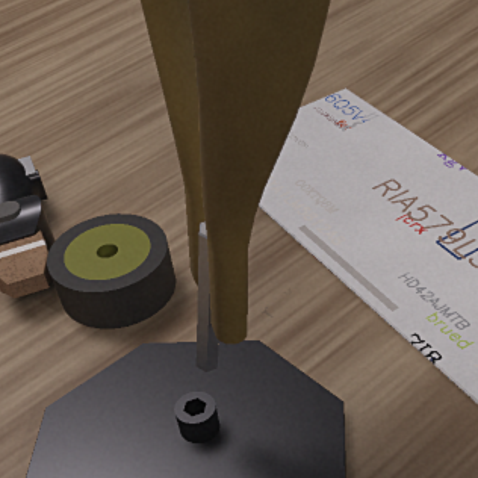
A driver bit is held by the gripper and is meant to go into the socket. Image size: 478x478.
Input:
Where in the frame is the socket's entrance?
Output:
[194, 407]
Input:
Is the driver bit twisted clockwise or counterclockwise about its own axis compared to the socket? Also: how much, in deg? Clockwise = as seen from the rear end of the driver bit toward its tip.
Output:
counterclockwise, 8 deg
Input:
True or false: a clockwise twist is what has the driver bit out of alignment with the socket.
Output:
False
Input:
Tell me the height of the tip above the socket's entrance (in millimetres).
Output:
11.9 mm
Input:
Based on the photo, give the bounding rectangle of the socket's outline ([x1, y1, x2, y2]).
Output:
[183, 398, 206, 416]
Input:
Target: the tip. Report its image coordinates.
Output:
[207, 363]
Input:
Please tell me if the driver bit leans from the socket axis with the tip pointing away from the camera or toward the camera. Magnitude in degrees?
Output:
away, 11 deg
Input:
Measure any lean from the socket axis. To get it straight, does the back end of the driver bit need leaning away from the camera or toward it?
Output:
Away from the camera
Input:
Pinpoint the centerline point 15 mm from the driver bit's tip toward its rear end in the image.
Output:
[209, 313]
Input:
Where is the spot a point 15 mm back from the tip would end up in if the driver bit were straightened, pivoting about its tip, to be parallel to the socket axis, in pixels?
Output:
[194, 303]
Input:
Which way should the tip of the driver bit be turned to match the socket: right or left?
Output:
Right
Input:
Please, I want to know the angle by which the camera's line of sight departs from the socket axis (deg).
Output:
42 deg
